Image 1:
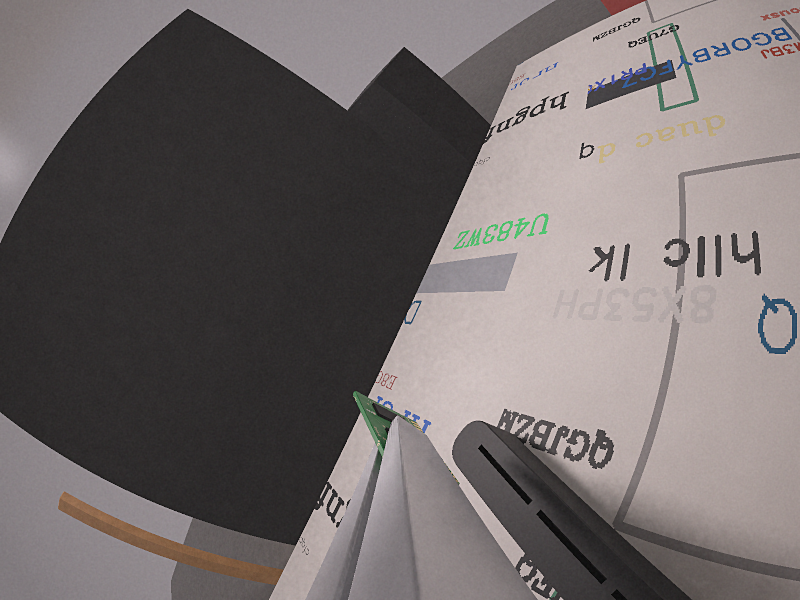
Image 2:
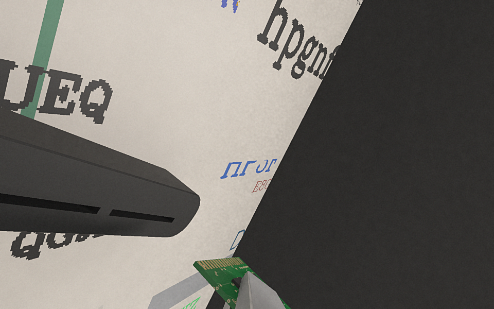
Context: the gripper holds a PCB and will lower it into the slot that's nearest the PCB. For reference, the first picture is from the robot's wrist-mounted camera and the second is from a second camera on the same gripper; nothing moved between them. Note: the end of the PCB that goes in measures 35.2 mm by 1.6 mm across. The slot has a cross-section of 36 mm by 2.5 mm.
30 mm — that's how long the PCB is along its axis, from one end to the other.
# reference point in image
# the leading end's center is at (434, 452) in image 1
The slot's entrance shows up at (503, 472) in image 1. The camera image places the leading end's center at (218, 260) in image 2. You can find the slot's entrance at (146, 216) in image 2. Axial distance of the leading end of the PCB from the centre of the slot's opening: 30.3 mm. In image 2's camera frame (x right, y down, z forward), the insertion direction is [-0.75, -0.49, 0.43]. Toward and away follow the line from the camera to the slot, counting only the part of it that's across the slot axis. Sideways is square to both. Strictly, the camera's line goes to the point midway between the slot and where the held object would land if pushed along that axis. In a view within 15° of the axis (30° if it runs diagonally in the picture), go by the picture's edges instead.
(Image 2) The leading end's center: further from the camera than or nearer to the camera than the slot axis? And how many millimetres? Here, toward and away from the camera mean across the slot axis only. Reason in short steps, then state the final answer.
Image 2: leading end at (218, 260), slot at (146, 216)
Image 1: leading end at (434, 452), slot at (503, 472)
Let g be the gap along the axis, d the offset away from image 2's camera, and s the offset downward in image 2
s ≈ -5.9 mm
In image 2 it looks 28.9 mm out along the axis: 0.84 g + 0.54 d + 0.02 s = 28.9
In image 1 it looks -0.8 mm across the axis (down is positive): -0.74 d - 0.67 s = -0.8
Solving: g = 30.4 mm, d = 6.4 mm
=> Further, 6.4 mm
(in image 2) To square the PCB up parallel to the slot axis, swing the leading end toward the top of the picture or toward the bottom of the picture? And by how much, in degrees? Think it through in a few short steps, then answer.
Leading end at (218, 260)
10 mm back along its center line: (238, 280)
If it were straight, that would be at (239, 278)
The difference has a component of 2.1 px toward the bottom of the picture
At about 3.08 px/mm, that's 2.1 / 3.08 = 0.7 mm
Its back end leans asin(0.7 / 10) = 4° that way, so its leading end points toward the top of the picture
=> Down, 4 degrees
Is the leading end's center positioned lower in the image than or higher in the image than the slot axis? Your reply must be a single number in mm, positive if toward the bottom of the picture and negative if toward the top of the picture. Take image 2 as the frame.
-5.9
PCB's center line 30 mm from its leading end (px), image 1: (368, 422)
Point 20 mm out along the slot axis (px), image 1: (471, 464)
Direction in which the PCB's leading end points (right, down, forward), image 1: [0.72, 0.55, 0.43]
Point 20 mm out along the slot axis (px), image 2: (181, 250)
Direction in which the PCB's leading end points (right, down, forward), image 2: [-0.71, -0.55, 0.43]
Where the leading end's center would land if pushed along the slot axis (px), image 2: (164, 211)
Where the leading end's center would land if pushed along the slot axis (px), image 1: (486, 466)
